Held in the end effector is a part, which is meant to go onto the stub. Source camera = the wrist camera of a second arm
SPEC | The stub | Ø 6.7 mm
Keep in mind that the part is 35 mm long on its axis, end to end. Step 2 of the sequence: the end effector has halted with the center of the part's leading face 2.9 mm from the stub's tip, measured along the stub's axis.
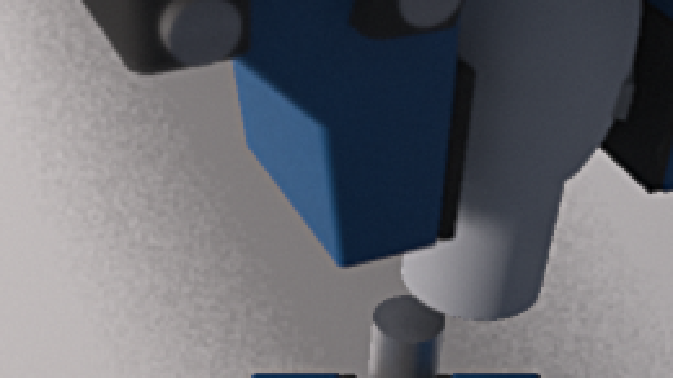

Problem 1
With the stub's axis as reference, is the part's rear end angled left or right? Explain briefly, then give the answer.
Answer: Leading end at (470, 280)
20 mm back along its center line: (506, 87)
If it were straight, that would be at (497, 92)
The difference has a component of 8.4 px right
At about 12.09 px/mm, that's 8.4 / 12.09 = 0.7 mm
Its rear end leans asin(0.7 / 20) = 2° that way, so its leading end points left
Final answer: Right
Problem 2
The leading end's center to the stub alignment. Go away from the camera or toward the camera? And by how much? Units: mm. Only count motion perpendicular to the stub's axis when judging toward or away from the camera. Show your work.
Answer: Leading end at (470, 280), stub at (409, 318)
Gap along the axis ≈ 2.9 mm
Pushed straight on, it lands at (467, 304)
Its miss has a component of 21.0 px away from the camera
Scale that way ≈ 6.8 px/mm
Offset = 21.0 / 6.8 = 3.1 mm
Final answer: 3.1 mm toward
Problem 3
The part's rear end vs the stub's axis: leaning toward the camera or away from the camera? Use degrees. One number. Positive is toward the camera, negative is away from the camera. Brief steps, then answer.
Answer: If it were straight, the part would be seen about 52° from end-on
It's seen about 56° from end-on
Its rear end leans 56 - 52 = 4° away from the camera, so its leading end points toward the camera
Final answer: -4
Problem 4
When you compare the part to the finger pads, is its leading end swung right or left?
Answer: Left
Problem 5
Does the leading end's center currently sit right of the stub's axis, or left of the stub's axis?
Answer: Right
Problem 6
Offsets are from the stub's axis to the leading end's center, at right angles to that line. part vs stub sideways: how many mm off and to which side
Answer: 5.2 mm, right
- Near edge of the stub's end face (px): (405, 342)
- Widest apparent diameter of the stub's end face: 73 px
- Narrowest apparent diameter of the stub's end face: 46 px
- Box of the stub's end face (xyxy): [373, 295, 445, 342]
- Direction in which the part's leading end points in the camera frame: [-0.11, 0.70, 0.71]
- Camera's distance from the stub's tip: 11.3 cm
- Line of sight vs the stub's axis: 50 deg
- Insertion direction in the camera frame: [-0.07, 0.66, 0.74]
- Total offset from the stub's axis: 6.0 mm
